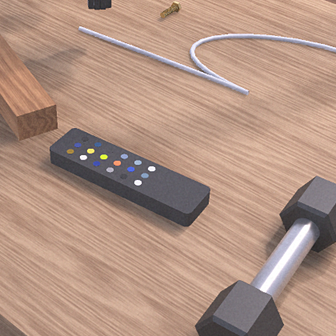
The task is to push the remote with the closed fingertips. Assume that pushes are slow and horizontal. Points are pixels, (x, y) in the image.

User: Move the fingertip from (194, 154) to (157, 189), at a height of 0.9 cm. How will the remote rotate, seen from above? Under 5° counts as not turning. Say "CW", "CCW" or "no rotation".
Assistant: CW
